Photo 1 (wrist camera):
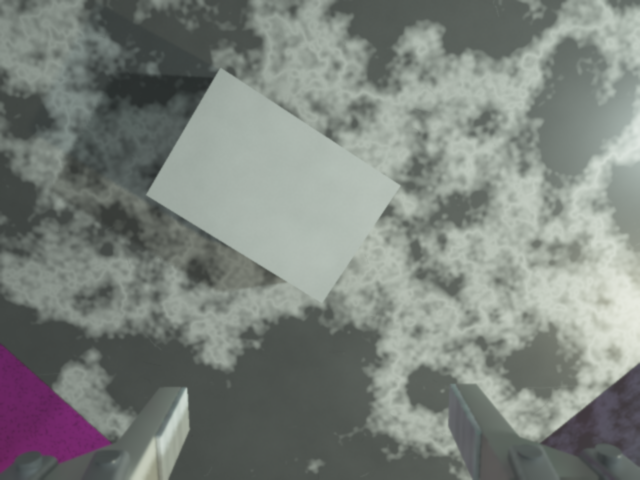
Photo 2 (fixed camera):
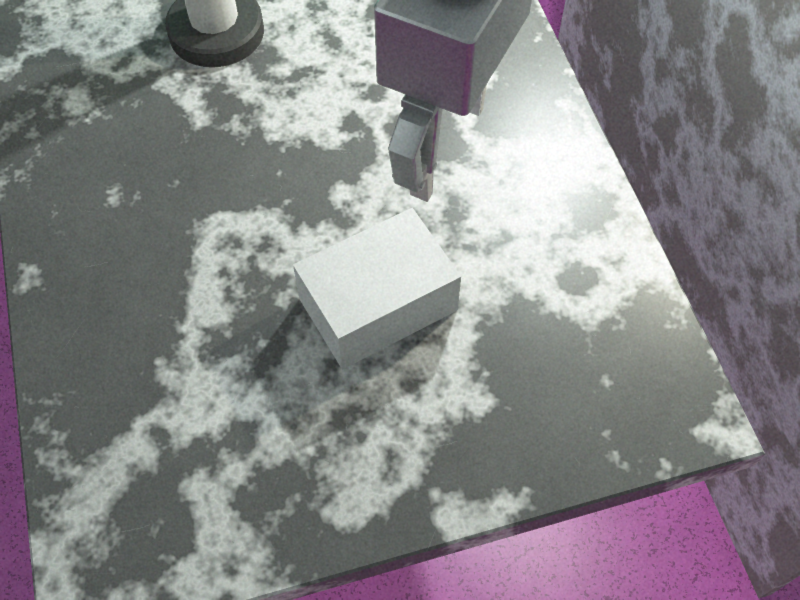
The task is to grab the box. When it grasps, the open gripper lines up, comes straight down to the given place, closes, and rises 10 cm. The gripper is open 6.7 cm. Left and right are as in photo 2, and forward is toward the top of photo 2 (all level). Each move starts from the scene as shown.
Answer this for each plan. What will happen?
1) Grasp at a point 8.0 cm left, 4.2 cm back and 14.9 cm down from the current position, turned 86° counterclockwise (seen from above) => It slips out as the fingers close.
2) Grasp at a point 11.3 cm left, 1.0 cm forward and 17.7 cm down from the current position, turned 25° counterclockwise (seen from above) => It slips out as the fingers close.
